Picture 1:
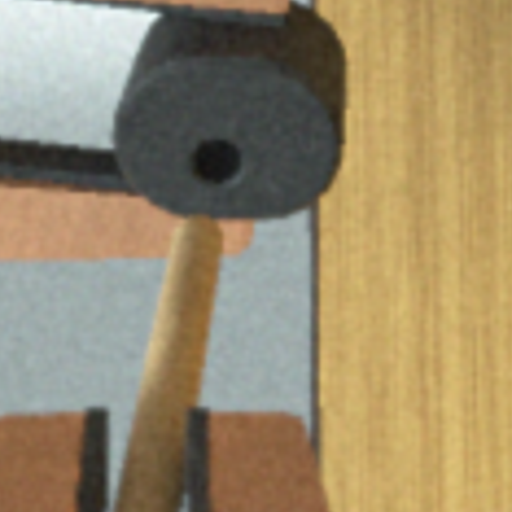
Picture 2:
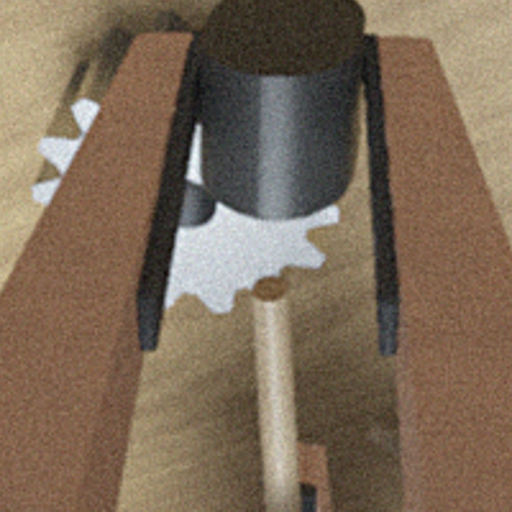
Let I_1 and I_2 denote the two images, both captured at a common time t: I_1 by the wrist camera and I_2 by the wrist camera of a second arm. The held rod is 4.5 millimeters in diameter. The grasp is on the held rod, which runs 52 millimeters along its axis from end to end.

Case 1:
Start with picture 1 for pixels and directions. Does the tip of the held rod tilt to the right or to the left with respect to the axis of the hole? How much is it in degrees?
1° left
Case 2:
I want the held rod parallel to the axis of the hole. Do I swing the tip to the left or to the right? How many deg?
1° right
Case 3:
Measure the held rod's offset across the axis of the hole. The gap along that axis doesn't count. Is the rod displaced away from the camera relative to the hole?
No
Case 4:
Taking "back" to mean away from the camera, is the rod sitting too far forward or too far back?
too far forward
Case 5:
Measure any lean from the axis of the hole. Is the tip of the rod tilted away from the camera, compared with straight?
Yes
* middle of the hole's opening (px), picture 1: [217, 163]
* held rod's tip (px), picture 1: [199, 238]
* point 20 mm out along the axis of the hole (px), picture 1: [195, 269]
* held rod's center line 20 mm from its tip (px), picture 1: [177, 353]
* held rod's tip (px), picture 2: [269, 288]
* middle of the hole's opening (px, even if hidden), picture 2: [262, 163]
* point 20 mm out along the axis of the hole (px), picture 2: [258, 308]
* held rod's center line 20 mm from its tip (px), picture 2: [278, 421]
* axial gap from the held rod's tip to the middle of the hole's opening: 1.7 cm
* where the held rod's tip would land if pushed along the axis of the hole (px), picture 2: [272, 164]
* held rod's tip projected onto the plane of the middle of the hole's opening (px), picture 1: [217, 151]
